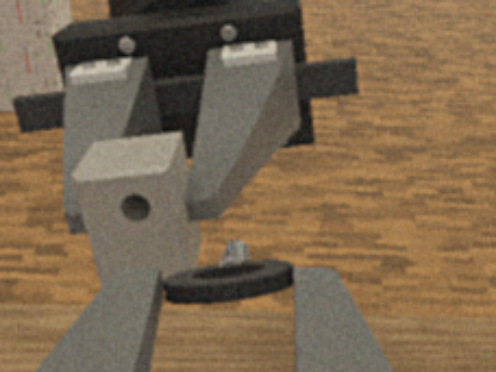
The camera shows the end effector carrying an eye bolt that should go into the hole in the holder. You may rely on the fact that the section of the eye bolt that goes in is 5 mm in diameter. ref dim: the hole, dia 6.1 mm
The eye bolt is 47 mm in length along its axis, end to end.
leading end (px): (236, 251)
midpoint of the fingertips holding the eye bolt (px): (228, 279)
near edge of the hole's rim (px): (138, 194)
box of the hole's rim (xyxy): [120, 194, 150, 221]
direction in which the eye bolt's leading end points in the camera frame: [-0.05, -0.20, 0.98]
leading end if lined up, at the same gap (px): (135, 209)
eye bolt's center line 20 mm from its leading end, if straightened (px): (232, 296)
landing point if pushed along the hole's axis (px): (236, 249)
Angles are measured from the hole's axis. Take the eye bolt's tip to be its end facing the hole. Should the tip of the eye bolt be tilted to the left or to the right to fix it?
The tip should be tilted to the left.
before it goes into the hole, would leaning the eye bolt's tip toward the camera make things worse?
no
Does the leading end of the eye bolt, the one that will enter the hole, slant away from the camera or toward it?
away
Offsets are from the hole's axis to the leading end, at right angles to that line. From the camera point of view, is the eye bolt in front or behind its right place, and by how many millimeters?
Behind, 3 mm
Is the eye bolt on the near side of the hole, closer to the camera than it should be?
No
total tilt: 17°
